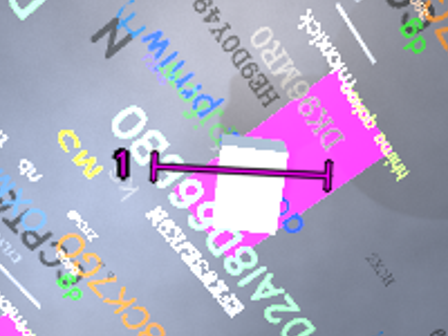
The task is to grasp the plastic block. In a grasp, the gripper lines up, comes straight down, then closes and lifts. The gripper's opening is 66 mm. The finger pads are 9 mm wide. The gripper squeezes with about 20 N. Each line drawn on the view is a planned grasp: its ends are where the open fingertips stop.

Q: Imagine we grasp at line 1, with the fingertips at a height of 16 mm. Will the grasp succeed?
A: Yes.
